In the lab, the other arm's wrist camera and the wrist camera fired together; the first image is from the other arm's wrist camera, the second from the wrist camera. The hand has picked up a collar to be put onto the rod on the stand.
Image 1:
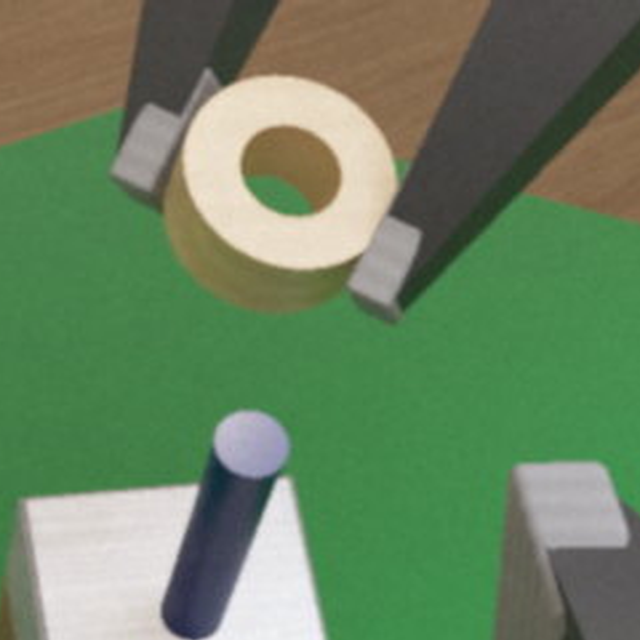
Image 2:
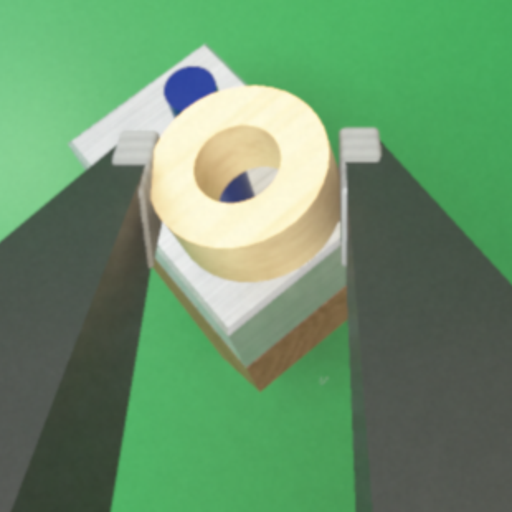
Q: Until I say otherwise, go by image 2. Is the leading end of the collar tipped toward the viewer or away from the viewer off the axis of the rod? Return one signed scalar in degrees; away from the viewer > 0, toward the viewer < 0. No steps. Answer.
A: -4
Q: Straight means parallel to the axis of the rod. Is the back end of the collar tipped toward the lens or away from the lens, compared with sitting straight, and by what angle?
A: Away from the lens, 4°
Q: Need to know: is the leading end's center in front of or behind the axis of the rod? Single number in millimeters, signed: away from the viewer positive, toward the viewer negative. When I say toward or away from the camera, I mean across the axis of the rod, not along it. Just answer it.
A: -27.5
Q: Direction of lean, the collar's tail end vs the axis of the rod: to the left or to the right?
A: left
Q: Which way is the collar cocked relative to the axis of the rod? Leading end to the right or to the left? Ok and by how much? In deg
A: right, 5°
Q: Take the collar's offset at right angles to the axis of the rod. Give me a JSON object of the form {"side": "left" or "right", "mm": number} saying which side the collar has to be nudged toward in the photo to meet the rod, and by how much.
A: {"side": "left", "mm": 3.7}
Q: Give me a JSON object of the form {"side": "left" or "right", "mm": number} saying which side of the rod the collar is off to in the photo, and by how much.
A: {"side": "right", "mm": 3.7}
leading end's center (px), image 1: (265, 221)
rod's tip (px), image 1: (251, 443)
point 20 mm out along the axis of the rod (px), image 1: (283, 353)
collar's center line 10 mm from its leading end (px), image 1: (287, 178)
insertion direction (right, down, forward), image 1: [-0.10, 0.42, 0.90]
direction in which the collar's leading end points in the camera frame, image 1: [-0.17, 0.33, 0.93]
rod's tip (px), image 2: (189, 88)
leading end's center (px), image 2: (258, 203)
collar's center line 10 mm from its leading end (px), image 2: (240, 169)
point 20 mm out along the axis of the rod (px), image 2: (160, 12)
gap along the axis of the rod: 5.7 mm
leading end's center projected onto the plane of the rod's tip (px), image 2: (264, 220)
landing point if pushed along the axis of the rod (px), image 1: (257, 248)
